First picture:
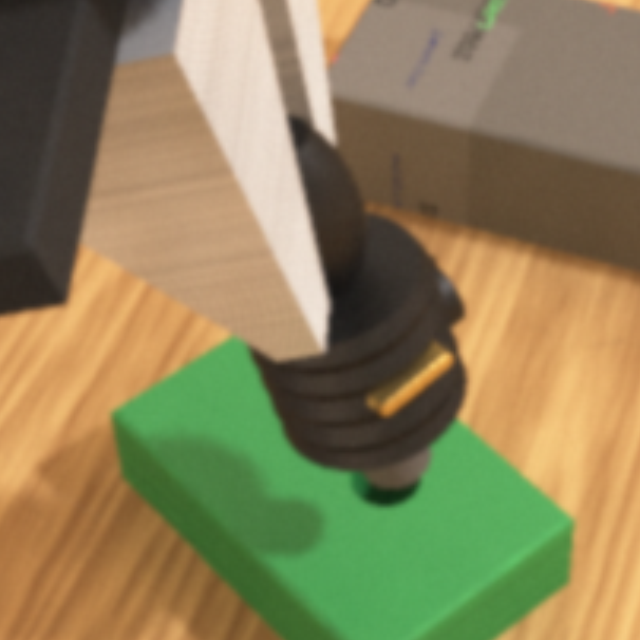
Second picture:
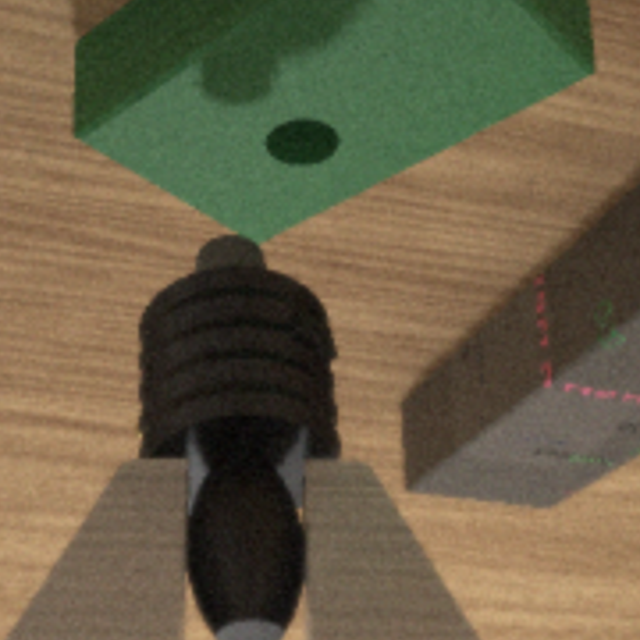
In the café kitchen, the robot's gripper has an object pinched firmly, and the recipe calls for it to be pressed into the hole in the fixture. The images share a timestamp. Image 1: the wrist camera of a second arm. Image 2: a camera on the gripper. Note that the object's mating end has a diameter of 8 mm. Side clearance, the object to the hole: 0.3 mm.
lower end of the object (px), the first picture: [397, 461]
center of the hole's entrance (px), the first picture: [385, 477]
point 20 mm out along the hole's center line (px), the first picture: [382, 368]
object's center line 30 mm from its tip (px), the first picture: [327, 273]
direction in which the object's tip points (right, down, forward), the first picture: [0.23, 0.69, 0.69]
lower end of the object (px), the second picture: [230, 259]
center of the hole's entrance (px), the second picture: [302, 143]
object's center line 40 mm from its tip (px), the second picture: [246, 560]
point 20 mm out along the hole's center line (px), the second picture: [306, 297]
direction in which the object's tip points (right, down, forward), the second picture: [-0.05, -0.87, 0.49]
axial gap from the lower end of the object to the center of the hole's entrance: 14.0 mm
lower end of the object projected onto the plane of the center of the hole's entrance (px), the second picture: [229, 153]
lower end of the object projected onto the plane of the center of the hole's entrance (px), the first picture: [399, 535]
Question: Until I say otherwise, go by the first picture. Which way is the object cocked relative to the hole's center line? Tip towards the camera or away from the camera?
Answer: towards
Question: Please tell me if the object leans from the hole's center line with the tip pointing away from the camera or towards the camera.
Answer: towards
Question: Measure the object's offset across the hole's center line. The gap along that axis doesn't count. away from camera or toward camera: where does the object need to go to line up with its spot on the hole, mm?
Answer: away from camera, 8.5 mm
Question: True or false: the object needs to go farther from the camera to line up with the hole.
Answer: True
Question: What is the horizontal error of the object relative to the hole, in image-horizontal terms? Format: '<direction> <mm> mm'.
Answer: right 1.5 mm
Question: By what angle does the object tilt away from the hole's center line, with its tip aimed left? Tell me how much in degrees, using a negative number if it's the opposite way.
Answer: -13
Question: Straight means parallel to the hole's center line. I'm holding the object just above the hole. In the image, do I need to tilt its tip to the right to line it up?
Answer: No
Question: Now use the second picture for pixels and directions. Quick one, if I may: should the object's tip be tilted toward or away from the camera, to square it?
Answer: Toward
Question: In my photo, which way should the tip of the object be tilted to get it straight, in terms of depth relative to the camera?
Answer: Toward the camera
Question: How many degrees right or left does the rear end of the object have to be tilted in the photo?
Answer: 2° left.
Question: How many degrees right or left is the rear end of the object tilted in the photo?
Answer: 2° right.
